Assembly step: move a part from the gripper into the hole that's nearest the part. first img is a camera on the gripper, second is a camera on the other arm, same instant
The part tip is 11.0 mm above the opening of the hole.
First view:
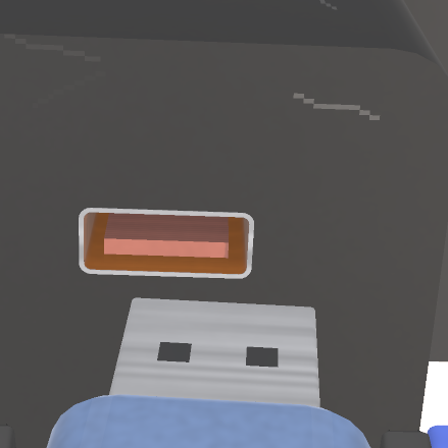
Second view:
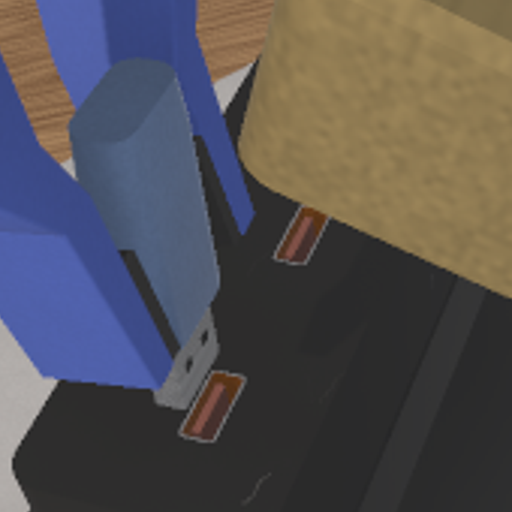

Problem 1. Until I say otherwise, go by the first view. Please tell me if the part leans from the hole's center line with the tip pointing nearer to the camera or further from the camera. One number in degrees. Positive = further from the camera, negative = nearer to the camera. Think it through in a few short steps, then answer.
Tip at [222, 329]
10 mm back along its center line: [212, 434]
If it were straight, that would be at [223, 433]
The difference has a component of 1.3 px further from the camera
At about 14.22 px/mm, that's 1.3 / 14.22 = 0.1 mm
Its tail end leans asin(0.1 / 10) = 1° that way, so its tip points nearer to the camera
So: -1
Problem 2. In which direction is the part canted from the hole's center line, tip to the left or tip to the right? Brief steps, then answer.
Tip at [222, 329]
10 mm back along its center line: [212, 434]
If it were straight, that would be at [223, 433]
The difference has a component of 10.8 px to the left
At about 17.55 px/mm, that's 10.8 / 17.55 = 0.6 mm
Its tail end leans asin(0.6 / 10) = 3° that way, so its tip points to the right
So: Right
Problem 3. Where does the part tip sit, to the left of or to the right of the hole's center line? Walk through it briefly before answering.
Tip at [222, 329], hole at [166, 243]
Gap along the axis ≈ 11.0 mm
Pushed straight in, it lands at [221, 243]
Its miss has a component of 55.6 px to the right
Scale that way ≈ 13.12 px/mm
Offset = 55.6 / 13.12 = 4.2 mm
So: Right
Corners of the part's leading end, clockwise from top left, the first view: [132, 295], [315, 305], [311, 362], [132, 352]
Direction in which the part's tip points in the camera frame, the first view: [0.05, -0.35, 0.94]
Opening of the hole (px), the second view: [212, 406]
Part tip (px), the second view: [188, 377]
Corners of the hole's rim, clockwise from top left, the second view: [213, 371], [244, 378], [211, 442], [180, 434]
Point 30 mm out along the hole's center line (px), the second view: [173, 254]
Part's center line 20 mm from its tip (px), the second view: [161, 265]
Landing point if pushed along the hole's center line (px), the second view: [202, 427]
